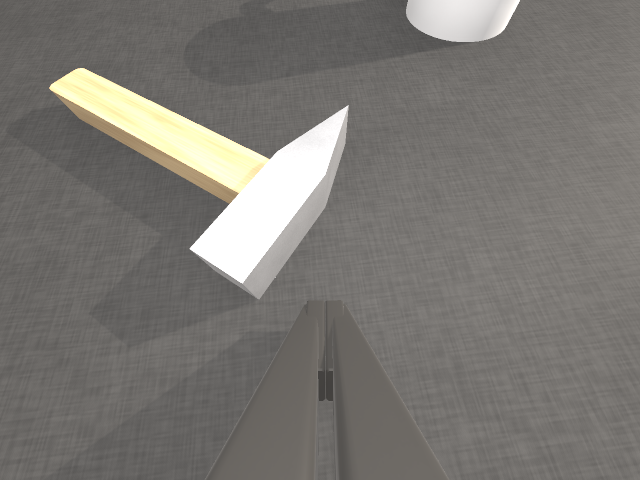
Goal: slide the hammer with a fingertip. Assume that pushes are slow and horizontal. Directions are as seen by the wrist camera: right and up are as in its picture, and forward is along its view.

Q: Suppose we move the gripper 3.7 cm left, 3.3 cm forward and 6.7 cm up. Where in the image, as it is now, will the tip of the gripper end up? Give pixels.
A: (255, 174)

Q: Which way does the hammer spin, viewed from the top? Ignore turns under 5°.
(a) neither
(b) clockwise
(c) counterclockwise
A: b

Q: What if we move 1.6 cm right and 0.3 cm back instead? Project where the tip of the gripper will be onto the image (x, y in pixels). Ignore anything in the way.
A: (363, 315)
